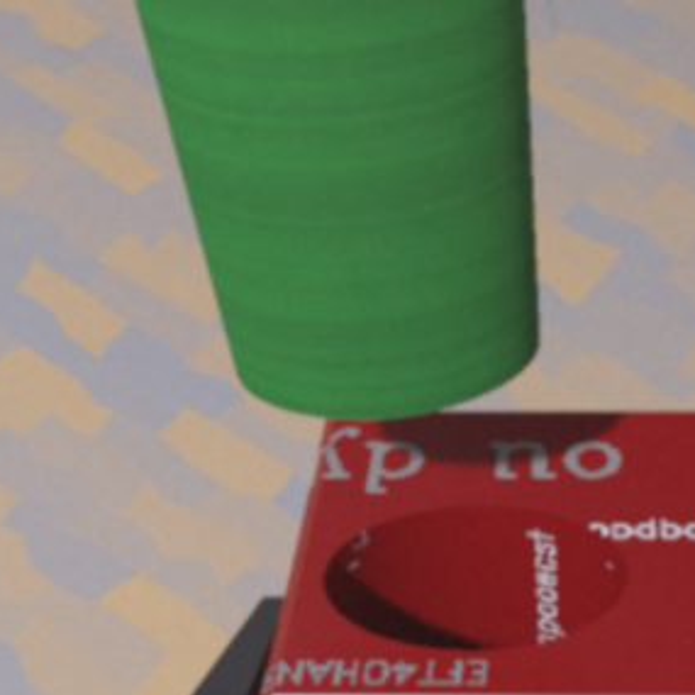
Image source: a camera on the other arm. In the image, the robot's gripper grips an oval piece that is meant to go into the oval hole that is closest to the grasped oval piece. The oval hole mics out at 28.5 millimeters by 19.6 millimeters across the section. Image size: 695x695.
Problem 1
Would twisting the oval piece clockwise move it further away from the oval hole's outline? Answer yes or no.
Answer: No

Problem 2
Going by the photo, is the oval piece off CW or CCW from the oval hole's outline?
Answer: It's off 9° CCW.

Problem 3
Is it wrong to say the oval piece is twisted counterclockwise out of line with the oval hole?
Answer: No

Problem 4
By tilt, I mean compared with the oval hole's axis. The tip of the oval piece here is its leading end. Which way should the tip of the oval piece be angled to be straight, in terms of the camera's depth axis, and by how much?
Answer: Toward the camera, 6°

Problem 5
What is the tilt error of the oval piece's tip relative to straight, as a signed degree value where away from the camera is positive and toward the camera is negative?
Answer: +6°

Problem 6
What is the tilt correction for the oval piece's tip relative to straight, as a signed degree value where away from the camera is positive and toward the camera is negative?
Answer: -6°

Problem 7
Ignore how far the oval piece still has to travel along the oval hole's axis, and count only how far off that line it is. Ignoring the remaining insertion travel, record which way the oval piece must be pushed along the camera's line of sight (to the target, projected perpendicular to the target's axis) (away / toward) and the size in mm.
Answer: Toward, 7 mm

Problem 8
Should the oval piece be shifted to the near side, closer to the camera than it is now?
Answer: Yes

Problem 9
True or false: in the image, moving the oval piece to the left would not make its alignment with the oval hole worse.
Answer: False
